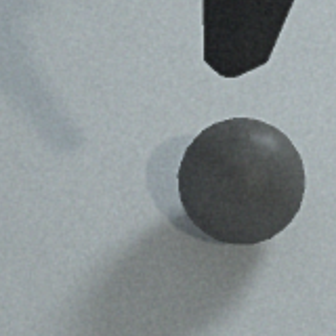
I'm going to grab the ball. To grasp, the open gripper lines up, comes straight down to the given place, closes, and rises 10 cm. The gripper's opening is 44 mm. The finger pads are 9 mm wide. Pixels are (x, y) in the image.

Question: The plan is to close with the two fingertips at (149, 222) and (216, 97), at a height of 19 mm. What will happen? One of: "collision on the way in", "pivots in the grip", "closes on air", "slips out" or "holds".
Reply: slips out
